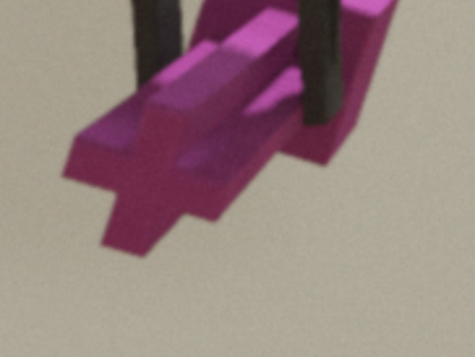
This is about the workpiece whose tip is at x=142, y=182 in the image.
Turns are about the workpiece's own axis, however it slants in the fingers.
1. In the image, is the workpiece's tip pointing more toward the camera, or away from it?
Toward
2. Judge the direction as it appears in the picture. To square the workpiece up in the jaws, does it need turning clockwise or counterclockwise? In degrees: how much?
Counterclockwise, 20°
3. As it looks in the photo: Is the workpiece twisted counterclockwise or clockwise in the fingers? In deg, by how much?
Clockwise, 20°
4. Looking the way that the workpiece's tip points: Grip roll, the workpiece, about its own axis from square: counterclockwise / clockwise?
Counterclockwise
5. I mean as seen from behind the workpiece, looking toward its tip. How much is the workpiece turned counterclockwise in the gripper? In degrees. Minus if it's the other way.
20
